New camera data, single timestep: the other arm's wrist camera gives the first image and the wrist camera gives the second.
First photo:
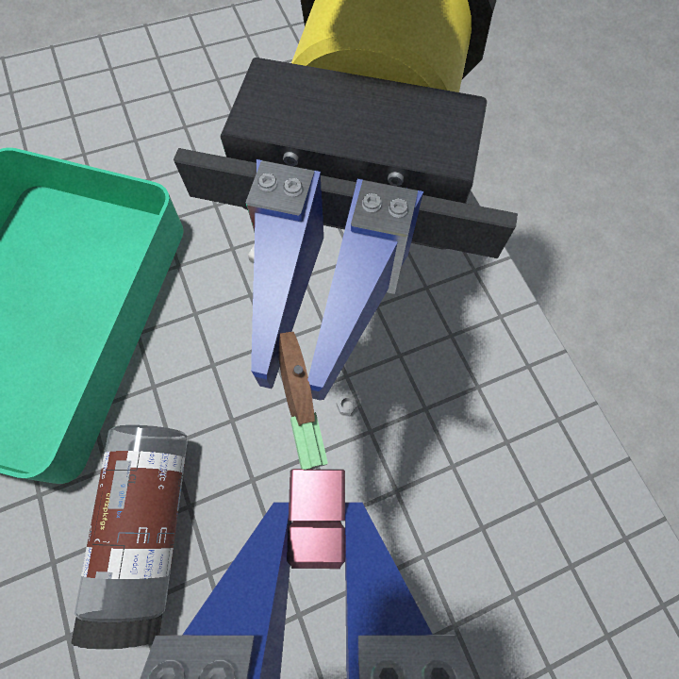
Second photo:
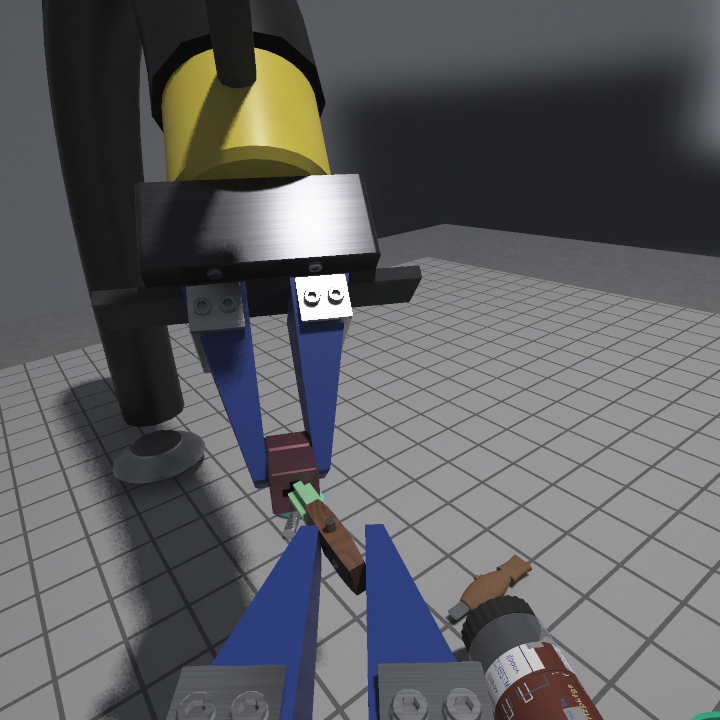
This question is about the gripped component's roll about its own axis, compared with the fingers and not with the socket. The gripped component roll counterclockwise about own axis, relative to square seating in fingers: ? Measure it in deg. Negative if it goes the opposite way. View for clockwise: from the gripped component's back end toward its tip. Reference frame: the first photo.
12
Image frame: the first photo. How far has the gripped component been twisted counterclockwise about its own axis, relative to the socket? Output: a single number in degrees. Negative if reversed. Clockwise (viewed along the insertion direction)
12
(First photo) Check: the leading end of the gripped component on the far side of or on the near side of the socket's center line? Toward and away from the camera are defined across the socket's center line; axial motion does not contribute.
Near side
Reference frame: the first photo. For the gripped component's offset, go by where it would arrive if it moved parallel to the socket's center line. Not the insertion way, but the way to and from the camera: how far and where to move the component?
0.8 mm farther from the camera
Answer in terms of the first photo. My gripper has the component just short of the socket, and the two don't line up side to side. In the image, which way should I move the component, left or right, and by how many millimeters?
Right, 1.1 mm
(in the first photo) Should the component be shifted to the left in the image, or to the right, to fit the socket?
It should be shifted to the right.
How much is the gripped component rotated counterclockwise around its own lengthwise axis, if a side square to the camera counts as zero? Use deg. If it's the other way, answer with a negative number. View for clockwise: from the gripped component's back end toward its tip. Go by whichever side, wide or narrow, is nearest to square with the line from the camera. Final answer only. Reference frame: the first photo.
10
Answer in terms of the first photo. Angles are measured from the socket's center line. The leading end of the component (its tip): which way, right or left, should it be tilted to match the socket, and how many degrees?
Left, 14°
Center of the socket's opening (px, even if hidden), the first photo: [318, 471]
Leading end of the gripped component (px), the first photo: [314, 467]
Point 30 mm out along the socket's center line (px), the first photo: [320, 367]
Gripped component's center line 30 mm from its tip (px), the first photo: [291, 365]
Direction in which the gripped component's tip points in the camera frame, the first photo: [0.24, 0.91, -0.32]
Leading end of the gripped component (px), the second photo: [299, 491]
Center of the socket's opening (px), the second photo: [295, 492]
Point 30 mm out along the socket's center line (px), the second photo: [310, 565]
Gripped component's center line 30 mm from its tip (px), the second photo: [344, 554]
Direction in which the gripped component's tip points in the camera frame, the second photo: [-0.46, -0.32, 0.83]
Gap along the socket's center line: 1.0 mm
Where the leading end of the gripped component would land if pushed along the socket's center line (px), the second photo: [299, 489]
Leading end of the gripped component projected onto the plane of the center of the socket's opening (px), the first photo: [314, 471]
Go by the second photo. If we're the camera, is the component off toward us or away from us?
toward us
